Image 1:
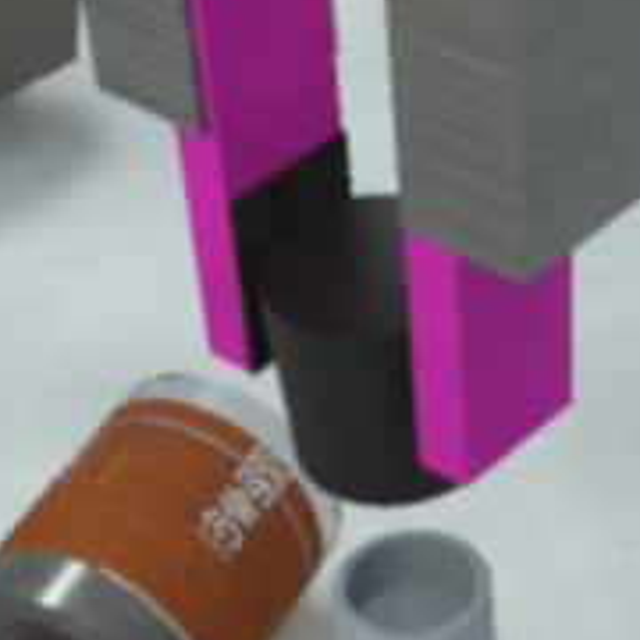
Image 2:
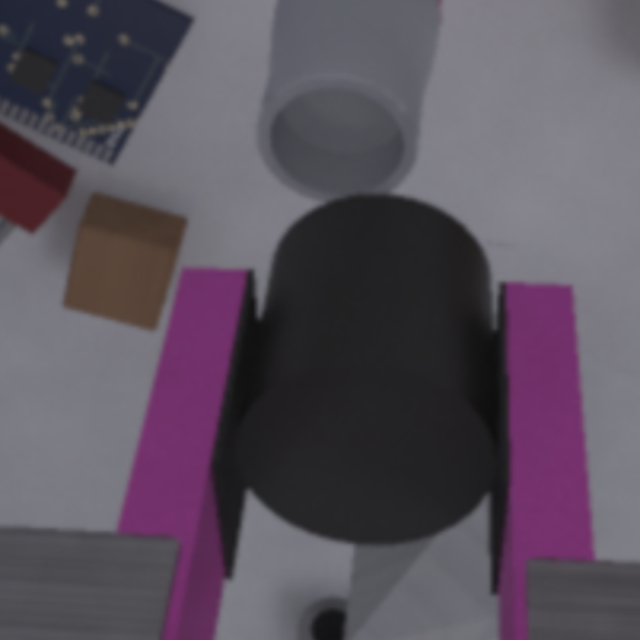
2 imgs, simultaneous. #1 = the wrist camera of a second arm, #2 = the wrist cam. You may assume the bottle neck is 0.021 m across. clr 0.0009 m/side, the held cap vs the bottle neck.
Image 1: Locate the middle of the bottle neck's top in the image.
(411, 583)
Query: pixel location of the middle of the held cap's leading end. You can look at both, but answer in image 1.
(398, 434)
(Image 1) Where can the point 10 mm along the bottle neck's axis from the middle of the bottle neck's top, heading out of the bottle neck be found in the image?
(405, 528)
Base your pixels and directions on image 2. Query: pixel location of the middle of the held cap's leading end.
(380, 280)
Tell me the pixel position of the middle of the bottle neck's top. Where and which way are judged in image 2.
(336, 143)
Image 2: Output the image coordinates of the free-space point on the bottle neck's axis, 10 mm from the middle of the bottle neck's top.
(328, 193)
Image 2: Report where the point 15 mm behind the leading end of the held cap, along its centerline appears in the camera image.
(373, 370)
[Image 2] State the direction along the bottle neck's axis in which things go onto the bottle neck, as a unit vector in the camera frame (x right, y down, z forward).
[0.08, -0.59, 0.80]
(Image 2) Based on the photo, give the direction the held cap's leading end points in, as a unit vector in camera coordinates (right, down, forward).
[0.06, -0.55, 0.84]
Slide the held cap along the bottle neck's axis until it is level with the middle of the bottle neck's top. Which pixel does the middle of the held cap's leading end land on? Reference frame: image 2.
(390, 190)
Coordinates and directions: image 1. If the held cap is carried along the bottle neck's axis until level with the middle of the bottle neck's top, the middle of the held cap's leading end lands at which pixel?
(407, 529)
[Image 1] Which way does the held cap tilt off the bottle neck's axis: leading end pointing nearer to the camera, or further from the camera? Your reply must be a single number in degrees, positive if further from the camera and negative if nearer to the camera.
1
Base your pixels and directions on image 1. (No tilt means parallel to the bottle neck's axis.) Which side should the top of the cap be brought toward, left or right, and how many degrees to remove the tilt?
Right, 3°
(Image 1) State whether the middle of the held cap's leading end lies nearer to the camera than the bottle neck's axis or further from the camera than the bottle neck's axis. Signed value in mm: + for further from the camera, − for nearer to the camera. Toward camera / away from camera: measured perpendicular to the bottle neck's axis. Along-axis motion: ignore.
10.2
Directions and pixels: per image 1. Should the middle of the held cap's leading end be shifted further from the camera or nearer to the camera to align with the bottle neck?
nearer
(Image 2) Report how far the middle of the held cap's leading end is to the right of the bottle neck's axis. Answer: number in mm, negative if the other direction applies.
7.8
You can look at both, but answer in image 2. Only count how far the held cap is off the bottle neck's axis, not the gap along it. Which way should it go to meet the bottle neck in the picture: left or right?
Left
